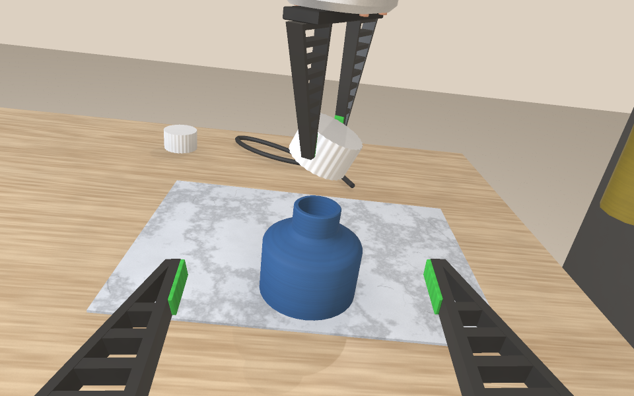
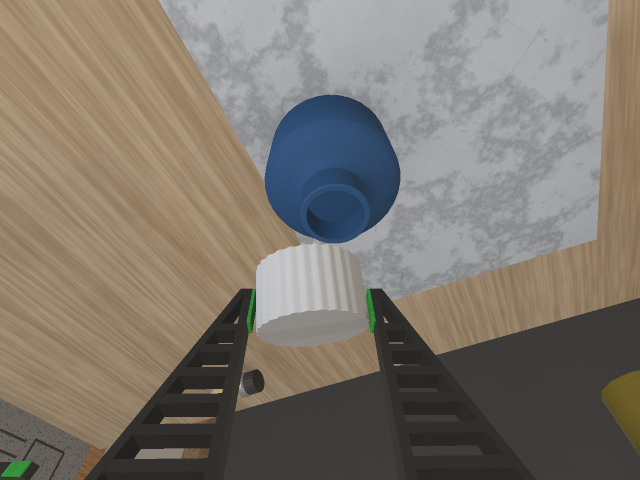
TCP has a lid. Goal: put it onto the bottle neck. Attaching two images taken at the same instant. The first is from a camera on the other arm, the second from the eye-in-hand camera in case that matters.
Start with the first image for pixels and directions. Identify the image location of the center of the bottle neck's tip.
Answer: (317, 206)

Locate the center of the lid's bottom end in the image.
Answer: (316, 160)

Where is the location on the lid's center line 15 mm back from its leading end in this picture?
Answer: (327, 142)

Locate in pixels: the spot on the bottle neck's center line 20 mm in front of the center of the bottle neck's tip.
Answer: (321, 181)

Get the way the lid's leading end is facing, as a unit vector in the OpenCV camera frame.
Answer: [-0.47, 0.75, 0.46]

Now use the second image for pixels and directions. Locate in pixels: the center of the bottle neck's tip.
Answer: (335, 216)

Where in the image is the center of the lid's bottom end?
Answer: (308, 270)

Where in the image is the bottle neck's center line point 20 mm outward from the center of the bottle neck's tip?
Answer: (337, 240)

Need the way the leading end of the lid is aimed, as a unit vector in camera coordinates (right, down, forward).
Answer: [-0.10, -0.85, 0.52]

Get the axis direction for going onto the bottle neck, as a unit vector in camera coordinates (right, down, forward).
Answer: [-0.02, -0.60, 0.80]

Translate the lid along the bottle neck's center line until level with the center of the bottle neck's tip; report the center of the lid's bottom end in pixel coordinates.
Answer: (309, 216)

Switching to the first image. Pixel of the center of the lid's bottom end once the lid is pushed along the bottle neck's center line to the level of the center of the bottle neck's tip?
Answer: (310, 213)

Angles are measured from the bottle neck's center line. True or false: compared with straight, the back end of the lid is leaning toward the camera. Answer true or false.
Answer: true

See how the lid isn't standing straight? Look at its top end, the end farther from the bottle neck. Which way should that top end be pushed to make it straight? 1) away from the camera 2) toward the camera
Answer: 1

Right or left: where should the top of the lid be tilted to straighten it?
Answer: left

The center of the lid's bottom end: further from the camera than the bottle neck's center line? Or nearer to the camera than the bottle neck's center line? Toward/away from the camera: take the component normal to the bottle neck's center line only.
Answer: nearer

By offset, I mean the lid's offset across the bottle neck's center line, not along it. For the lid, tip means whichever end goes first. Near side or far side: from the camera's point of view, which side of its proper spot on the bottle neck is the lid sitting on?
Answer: Near side
